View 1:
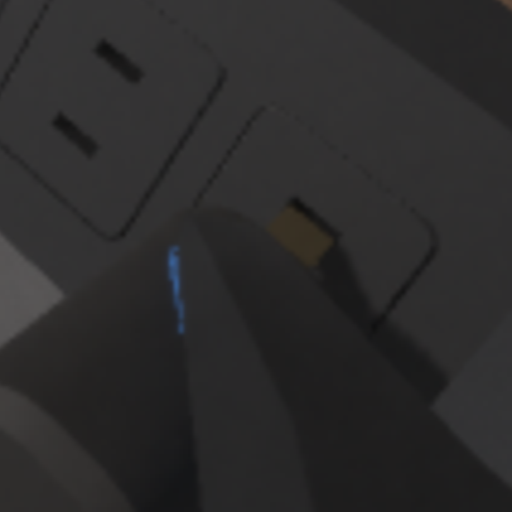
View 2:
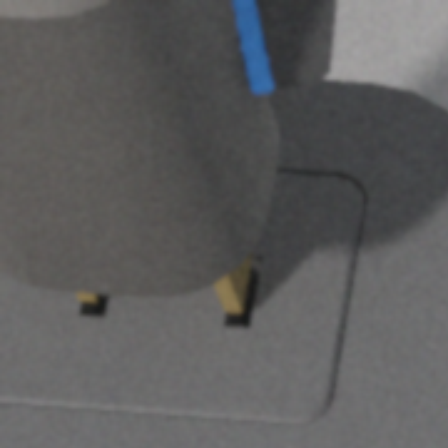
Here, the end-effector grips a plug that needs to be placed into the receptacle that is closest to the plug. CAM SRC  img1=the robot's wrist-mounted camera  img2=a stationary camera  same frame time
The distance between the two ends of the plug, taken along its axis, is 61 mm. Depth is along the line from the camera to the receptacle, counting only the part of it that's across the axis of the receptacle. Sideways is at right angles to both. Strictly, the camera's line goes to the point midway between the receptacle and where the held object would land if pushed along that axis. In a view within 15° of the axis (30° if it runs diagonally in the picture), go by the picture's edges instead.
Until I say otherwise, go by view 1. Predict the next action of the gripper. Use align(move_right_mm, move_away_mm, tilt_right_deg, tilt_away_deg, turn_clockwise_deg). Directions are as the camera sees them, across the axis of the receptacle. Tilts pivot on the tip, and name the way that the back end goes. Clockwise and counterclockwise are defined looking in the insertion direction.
align(-0.1, 0.1, 0, 0, 0)

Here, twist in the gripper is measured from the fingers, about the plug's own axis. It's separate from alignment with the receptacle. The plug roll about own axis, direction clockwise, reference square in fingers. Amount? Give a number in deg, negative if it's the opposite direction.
+14
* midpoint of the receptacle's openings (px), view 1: (285, 259)
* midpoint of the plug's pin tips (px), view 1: (282, 263)
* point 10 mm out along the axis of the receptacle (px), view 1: (253, 291)
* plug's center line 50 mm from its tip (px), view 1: (67, 481)
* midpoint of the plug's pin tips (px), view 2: (167, 277)
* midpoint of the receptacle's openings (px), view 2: (171, 286)
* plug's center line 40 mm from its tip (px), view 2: (64, 27)
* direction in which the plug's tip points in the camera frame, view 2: [-0.03, 0.40, 0.92]
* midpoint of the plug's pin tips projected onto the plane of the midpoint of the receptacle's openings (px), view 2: (170, 284)
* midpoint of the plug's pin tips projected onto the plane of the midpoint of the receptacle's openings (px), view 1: (286, 259)
